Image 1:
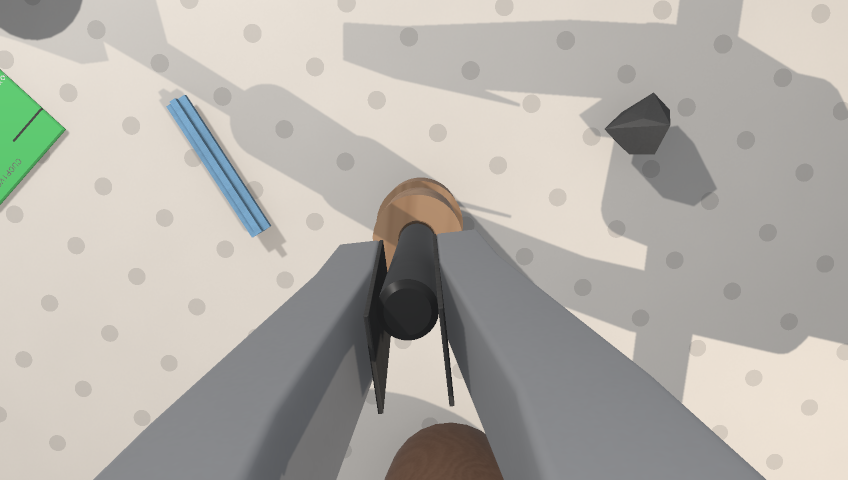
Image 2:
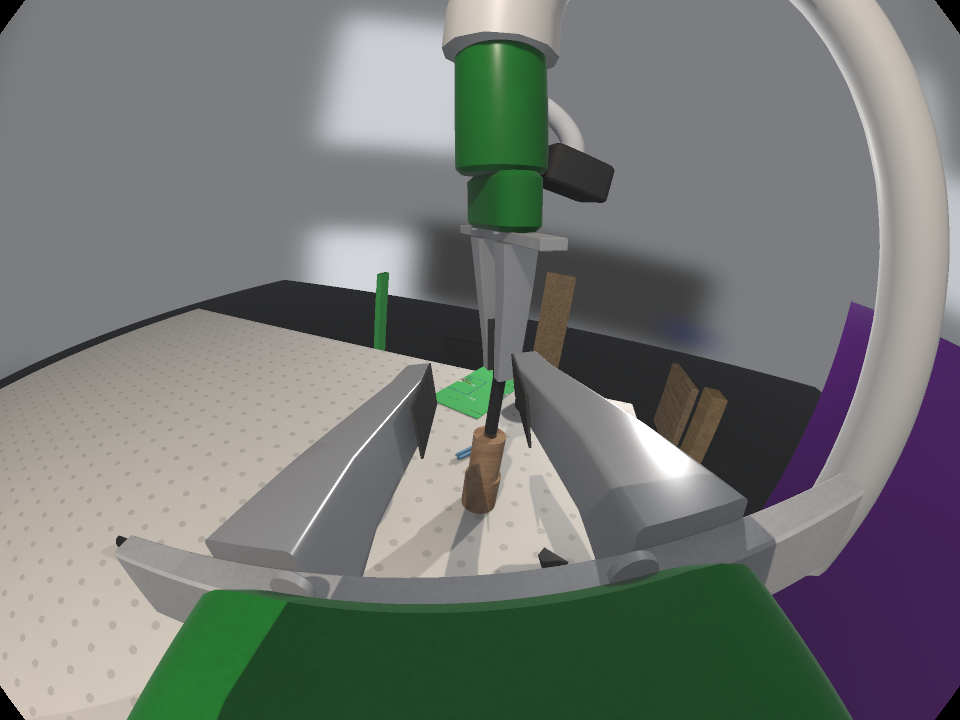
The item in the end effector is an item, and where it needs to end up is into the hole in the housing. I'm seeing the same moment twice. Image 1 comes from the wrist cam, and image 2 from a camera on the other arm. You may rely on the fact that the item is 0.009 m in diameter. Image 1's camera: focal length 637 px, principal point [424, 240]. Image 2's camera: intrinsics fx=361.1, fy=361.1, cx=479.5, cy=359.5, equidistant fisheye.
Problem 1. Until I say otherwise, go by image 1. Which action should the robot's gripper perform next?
It's lined up and straight, so guide it straight in.
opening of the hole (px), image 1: [417, 239]
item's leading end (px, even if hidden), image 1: [417, 240]
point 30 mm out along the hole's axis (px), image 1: [415, 258]
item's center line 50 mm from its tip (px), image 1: [412, 278]
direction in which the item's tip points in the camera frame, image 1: [0.01, -0.13, 0.99]
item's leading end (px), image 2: [490, 432]
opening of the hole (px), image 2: [490, 434]
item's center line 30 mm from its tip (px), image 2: [496, 395]
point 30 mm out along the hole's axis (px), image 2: [496, 397]
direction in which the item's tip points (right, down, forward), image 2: [-0.13, 0.92, 0.36]
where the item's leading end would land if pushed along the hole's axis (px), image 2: [490, 434]
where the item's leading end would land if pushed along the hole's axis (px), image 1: [417, 239]
